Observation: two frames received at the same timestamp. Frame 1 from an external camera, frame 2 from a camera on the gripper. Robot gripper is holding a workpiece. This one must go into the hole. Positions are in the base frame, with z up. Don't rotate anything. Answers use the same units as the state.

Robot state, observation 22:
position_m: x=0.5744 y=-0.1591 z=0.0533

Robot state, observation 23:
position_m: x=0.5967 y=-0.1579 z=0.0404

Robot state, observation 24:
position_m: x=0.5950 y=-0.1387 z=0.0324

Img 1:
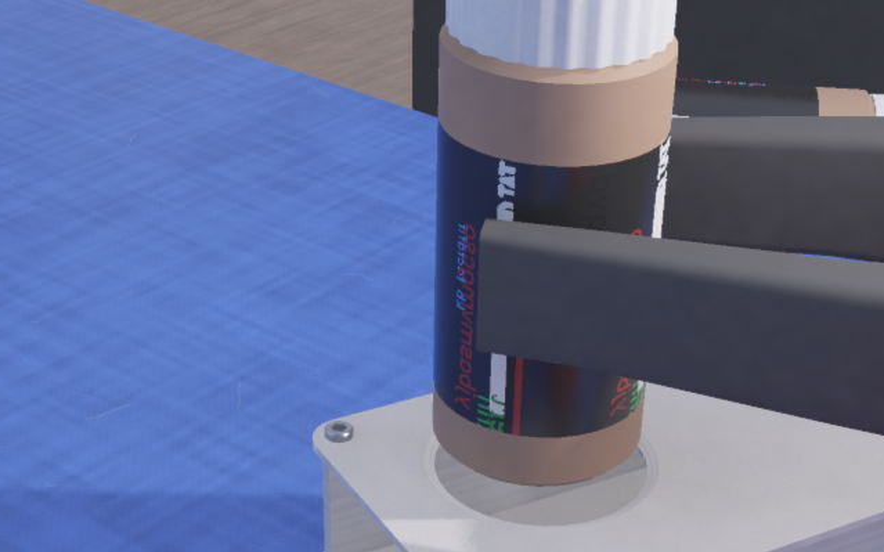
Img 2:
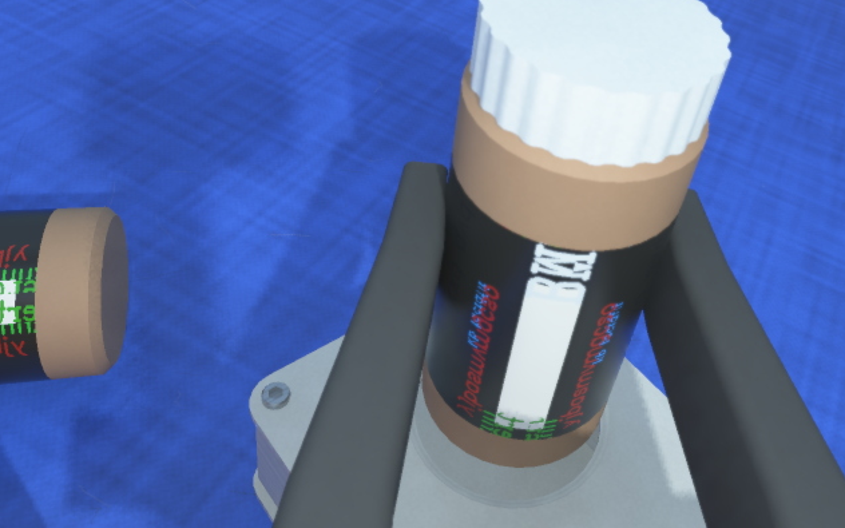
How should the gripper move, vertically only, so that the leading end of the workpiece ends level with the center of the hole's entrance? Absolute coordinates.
x=0.5950 y=-0.1387 z=0.0265
